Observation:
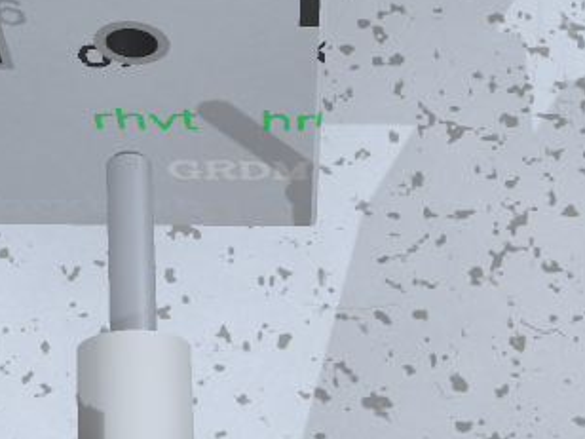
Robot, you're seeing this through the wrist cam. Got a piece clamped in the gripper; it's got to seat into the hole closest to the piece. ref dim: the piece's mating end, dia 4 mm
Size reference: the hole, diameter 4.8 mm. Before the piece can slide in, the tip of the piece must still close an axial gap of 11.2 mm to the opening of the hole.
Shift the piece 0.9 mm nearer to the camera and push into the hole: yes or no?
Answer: No. Tilt the piece's back end 3.5° to the left, pivoting on its tip. Then make that move, and guide it straight in.
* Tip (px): (128, 158)
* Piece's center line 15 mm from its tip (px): (133, 316)
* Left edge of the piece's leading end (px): (113, 158)
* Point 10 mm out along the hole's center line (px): (127, 141)
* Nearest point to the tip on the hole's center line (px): (127, 153)
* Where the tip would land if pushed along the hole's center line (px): (133, 49)
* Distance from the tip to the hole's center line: 1.0 mm
